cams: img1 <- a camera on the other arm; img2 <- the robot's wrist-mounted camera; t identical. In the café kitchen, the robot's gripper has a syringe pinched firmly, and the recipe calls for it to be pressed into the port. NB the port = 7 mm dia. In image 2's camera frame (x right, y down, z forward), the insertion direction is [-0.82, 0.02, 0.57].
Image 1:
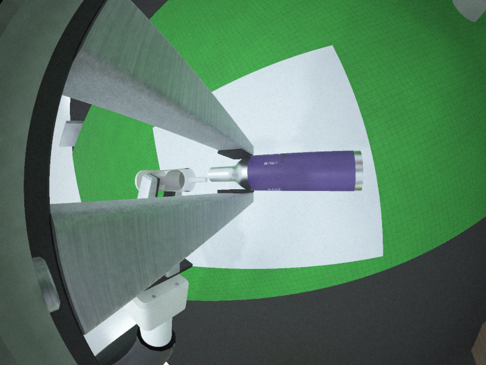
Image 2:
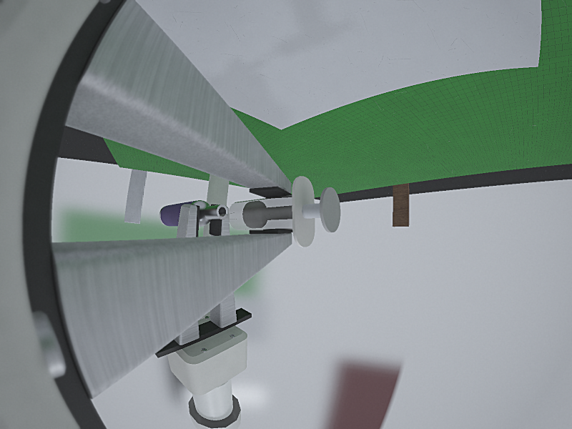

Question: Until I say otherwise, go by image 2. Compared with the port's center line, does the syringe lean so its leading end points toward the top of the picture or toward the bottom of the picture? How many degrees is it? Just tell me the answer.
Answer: 1 deg down

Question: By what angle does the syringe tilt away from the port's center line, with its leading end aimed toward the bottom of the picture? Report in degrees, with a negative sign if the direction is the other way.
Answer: 1

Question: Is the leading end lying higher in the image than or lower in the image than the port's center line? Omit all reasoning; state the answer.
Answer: Lower

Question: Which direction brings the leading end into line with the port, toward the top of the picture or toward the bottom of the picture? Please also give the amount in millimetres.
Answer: 3.7 mm up

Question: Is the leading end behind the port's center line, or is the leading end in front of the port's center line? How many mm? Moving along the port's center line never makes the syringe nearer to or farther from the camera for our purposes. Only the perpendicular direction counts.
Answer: 3.6 mm in front
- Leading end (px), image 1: (206, 179)
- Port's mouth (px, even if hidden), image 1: (212, 174)
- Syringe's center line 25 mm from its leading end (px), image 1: (182, 180)
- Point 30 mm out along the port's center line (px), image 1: (183, 176)
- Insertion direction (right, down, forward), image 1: [0.89, 0.00, -0.46]
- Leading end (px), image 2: (221, 217)
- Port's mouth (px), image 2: (222, 211)
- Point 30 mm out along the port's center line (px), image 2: (251, 209)
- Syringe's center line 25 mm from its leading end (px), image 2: (245, 215)
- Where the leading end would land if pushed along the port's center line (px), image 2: (218, 217)
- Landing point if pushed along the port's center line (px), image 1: (209, 179)

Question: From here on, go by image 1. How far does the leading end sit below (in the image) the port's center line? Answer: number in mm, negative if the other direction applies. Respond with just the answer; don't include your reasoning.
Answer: 3.3

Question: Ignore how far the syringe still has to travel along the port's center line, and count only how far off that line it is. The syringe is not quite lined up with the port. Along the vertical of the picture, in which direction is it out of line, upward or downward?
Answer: Downward
